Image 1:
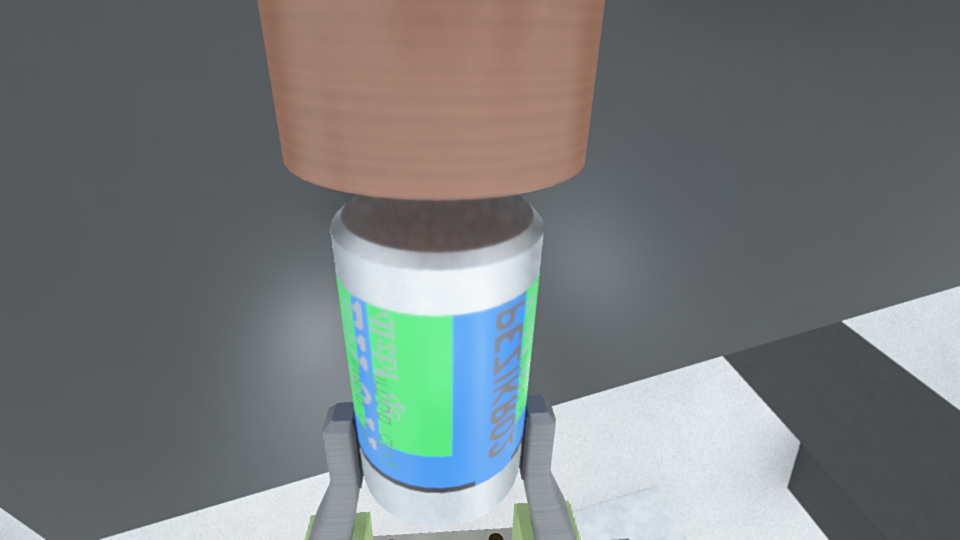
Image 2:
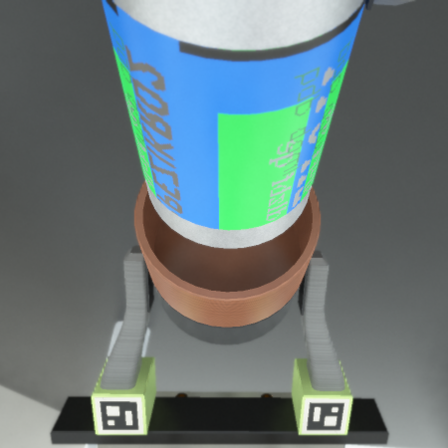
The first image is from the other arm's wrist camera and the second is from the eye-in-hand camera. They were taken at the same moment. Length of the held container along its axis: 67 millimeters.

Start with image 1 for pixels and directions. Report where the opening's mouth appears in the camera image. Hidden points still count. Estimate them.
(437, 153)

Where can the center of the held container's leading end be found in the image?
(438, 209)

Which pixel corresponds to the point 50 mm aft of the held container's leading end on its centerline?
(441, 408)

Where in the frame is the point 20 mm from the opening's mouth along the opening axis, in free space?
(439, 261)

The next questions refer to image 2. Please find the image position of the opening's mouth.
(228, 212)

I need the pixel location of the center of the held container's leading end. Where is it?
(229, 181)

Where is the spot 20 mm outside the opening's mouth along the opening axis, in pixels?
(229, 167)

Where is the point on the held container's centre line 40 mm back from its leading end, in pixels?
(233, 38)

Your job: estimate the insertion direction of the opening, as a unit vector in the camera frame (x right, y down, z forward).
[-0.07, 0.39, 0.92]

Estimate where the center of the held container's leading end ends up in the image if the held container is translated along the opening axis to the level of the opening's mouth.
(228, 204)

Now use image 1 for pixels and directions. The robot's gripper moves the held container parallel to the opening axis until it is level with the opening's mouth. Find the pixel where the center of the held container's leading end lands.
(438, 150)

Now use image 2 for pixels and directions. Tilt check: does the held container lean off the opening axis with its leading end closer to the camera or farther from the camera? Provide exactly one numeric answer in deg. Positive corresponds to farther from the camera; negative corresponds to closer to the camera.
-2

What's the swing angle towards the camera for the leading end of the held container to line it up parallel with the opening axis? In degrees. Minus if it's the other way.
-2

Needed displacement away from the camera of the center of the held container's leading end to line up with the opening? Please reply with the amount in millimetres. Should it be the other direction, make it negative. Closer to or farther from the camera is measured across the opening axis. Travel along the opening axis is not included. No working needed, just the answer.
-2

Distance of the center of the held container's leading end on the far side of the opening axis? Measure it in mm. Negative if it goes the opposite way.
2

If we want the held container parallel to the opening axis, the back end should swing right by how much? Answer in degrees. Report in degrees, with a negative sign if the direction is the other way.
0
